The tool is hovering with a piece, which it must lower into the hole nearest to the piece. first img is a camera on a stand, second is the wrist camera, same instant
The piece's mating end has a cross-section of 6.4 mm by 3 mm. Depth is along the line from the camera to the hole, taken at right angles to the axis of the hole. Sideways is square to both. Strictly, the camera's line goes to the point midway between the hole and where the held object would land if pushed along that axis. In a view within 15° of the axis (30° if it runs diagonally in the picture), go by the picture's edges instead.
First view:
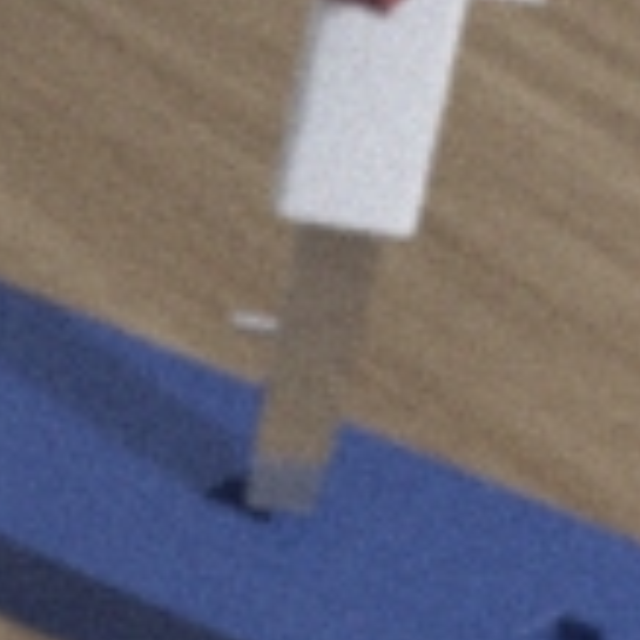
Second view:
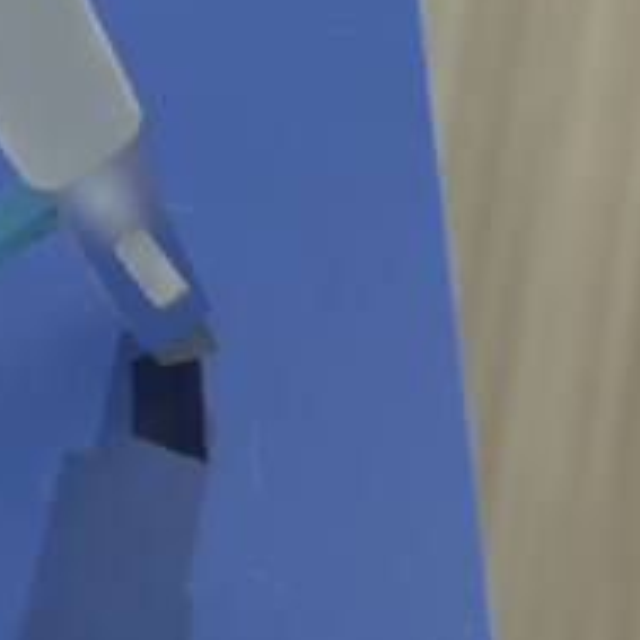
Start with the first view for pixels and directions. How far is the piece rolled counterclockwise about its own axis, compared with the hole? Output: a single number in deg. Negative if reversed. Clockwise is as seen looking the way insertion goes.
29
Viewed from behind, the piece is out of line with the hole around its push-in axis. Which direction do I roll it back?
Clockwise
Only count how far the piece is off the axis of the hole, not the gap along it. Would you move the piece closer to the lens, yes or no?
No
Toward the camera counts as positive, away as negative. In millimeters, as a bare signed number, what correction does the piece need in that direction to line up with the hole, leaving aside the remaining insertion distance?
-2
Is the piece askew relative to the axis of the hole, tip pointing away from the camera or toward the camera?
Toward
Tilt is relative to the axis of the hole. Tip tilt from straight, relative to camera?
18° toward the camera.
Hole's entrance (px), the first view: (244, 495)
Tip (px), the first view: (278, 503)
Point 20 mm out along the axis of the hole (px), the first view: (246, 339)
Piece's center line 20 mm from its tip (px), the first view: (320, 310)
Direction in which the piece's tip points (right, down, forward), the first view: [-0.20, 0.92, 0.35]
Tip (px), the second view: (166, 325)
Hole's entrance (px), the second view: (168, 396)
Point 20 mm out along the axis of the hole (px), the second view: (232, 230)
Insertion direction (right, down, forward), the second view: [0.00, 0.41, 0.91]
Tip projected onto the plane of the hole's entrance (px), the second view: (163, 332)
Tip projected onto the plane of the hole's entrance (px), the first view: (278, 510)
